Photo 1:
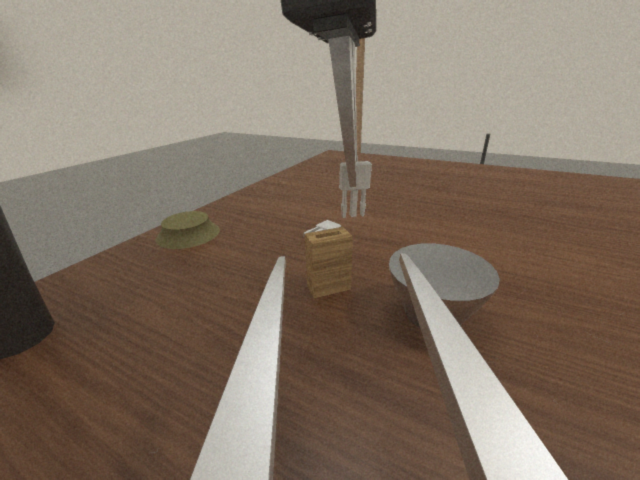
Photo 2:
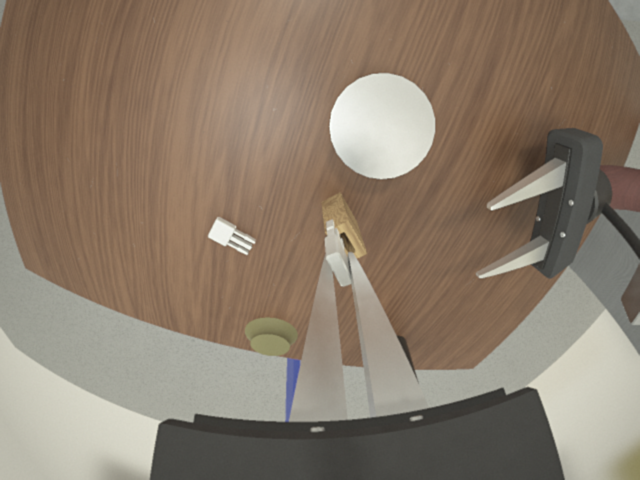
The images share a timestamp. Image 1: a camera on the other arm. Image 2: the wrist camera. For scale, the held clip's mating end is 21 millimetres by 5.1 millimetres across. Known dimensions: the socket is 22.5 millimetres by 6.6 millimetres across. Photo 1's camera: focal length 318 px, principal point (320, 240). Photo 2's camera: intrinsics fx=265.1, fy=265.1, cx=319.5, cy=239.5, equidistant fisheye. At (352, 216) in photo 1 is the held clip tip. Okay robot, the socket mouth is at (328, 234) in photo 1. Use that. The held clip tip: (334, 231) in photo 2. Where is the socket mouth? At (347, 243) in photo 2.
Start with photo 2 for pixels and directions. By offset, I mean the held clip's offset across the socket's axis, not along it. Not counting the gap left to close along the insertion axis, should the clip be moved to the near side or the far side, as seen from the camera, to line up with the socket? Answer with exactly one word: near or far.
far
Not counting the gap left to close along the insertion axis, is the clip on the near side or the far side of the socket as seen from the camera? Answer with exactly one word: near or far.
near
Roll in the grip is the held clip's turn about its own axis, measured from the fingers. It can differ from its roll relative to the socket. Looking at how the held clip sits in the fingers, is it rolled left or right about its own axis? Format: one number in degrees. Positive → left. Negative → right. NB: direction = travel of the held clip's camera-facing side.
24
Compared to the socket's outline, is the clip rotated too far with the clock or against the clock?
with
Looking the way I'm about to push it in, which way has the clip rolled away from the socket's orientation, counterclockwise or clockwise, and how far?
Clockwise, 5°.
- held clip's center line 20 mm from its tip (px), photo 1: (354, 193)
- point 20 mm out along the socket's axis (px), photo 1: (328, 212)
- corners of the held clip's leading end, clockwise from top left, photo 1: (341, 215), (362, 213), (364, 216), (343, 218)
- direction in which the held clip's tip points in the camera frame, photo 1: [-0.01, 0.89, 0.46]
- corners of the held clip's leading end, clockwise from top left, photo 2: (325, 222), (332, 219), (342, 240), (336, 242)
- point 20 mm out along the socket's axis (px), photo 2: (350, 258)
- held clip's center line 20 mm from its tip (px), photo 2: (336, 246)
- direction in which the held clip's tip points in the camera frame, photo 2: [-0.03, -0.52, 0.85]
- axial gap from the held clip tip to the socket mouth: 0.013 m
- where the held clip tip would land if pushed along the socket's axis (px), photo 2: (332, 222)
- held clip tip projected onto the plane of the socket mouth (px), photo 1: (352, 229)
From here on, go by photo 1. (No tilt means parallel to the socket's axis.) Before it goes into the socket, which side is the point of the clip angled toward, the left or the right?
It's angled toward the left.
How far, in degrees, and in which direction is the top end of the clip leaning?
2° to the right
